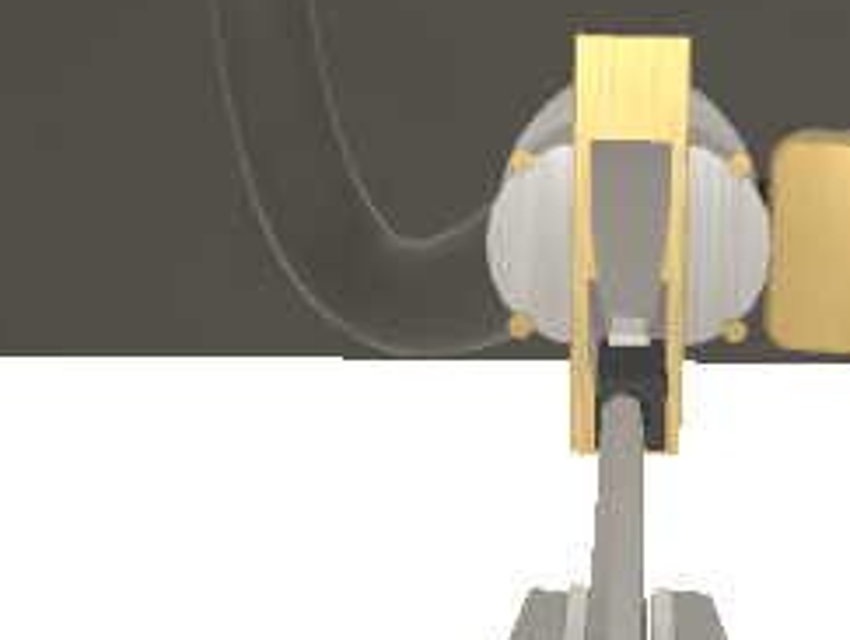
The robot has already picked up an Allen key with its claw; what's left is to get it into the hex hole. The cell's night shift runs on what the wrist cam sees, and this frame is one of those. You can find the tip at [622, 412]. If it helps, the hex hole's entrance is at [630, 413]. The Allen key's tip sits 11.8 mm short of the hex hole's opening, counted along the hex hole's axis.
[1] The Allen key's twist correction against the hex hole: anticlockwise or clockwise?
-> The twist correction is clockwise.

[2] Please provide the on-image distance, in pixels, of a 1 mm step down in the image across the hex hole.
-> 8.0

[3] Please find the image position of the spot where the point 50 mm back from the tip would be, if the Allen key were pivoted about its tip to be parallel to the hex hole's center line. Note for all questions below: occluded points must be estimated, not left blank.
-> [618, 556]

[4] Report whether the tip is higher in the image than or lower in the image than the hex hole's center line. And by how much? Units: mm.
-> Higher, 3.1 mm

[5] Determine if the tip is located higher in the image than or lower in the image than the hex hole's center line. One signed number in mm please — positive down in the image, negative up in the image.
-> -3.1

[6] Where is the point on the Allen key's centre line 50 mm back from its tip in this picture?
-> [618, 556]

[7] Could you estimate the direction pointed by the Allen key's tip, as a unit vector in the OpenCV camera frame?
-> [0.04, -0.22, 0.97]

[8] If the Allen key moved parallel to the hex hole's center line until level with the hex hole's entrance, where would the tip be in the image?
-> [623, 388]

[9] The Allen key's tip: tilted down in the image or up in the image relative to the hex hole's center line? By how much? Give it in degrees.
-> 0.0°

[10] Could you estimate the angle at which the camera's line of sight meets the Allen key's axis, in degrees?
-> 14.1°
